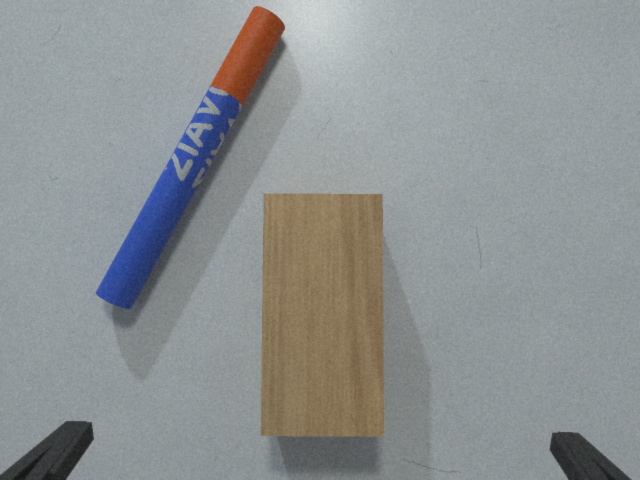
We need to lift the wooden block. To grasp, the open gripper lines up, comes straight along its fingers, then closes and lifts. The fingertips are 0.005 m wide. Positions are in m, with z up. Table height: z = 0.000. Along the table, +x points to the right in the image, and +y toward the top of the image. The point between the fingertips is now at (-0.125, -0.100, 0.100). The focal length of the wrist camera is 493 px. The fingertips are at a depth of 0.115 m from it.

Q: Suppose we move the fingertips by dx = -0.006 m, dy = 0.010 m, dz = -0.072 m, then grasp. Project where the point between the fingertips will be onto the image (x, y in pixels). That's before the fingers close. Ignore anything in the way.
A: (305, 346)

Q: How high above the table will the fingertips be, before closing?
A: 0.028 m

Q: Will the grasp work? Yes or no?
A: Yes
